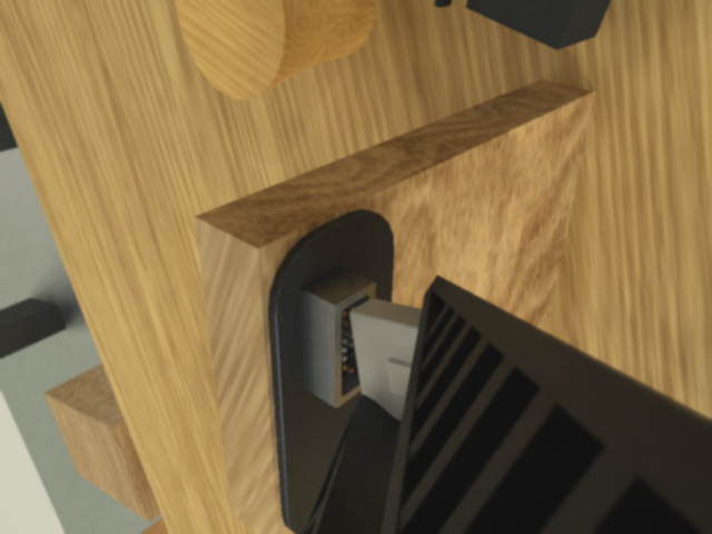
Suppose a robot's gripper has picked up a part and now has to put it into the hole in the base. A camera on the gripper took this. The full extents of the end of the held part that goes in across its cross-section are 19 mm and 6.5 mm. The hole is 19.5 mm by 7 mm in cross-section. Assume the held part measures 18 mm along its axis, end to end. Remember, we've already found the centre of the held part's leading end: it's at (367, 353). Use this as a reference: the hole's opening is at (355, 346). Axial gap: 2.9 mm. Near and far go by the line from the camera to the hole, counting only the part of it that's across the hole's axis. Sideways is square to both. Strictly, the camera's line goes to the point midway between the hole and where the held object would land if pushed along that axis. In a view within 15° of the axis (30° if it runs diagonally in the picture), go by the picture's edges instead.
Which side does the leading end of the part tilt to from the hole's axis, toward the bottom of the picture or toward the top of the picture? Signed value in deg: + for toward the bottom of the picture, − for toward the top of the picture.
+10
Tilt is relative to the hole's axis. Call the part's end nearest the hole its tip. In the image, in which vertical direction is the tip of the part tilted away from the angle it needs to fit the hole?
Down
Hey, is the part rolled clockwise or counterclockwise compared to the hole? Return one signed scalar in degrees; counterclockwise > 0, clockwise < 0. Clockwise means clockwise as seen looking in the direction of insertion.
-3
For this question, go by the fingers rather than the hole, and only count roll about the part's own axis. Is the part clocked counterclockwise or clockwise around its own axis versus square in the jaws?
counterclockwise
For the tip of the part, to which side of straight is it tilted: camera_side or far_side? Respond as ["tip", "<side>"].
["tip", "far_side"]
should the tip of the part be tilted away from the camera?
no
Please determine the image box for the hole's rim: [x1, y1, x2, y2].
[341, 293, 369, 398]
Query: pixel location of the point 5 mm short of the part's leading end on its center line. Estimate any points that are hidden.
(389, 359)
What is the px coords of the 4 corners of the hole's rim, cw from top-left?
(341, 310), (369, 293), (366, 379), (341, 398)
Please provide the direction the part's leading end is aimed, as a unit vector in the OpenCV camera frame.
[-0.74, -0.13, 0.66]
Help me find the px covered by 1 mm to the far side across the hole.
2.9
